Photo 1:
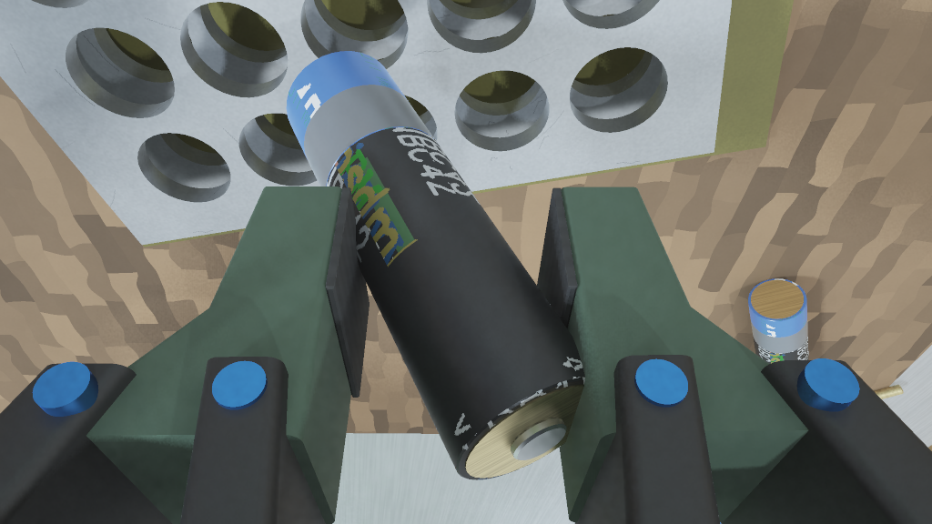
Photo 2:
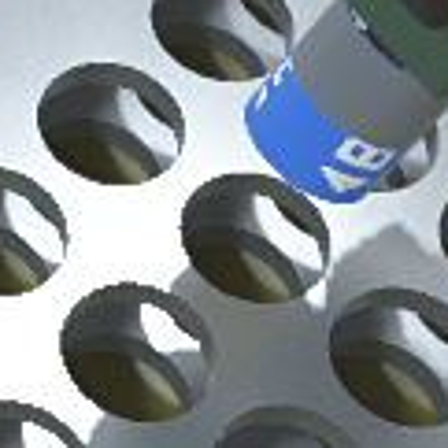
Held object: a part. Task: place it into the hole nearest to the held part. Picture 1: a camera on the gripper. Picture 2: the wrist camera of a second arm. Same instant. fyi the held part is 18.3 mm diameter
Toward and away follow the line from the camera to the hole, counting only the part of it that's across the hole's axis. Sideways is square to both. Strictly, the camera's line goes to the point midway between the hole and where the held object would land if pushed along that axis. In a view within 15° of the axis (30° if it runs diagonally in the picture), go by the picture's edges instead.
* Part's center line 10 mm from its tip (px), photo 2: (354, 94)
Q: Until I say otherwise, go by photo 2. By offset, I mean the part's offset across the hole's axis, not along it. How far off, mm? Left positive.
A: -1.0 mm
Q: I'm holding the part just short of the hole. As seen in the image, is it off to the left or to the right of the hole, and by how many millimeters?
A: To the right, 1.0 mm
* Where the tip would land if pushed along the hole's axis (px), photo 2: (260, 243)
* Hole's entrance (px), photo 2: (255, 236)
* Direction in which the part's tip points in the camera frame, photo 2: [-0.41, 0.65, 0.64]
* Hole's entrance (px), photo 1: (354, 28)
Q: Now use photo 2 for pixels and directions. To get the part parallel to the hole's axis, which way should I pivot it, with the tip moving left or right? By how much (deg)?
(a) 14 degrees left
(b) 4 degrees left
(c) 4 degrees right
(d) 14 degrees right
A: d
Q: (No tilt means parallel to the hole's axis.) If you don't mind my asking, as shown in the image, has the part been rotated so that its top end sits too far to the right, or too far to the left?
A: Its top end sits 14° too far to the right.
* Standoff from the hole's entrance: 22.8 mm
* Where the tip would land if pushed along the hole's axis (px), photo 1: (355, 34)
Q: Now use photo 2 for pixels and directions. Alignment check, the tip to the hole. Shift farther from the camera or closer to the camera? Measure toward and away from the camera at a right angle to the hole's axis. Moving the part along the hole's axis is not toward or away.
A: Farther
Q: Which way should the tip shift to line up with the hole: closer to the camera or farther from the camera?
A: Farther
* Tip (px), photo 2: (306, 148)
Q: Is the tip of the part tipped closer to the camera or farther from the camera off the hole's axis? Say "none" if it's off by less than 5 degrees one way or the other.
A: Closer
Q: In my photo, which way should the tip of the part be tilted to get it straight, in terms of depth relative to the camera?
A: Away from the camera
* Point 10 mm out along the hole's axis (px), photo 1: (349, 55)
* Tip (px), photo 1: (341, 100)
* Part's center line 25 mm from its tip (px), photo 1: (396, 195)
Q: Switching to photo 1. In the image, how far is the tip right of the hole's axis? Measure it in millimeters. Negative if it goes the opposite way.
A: 0.3
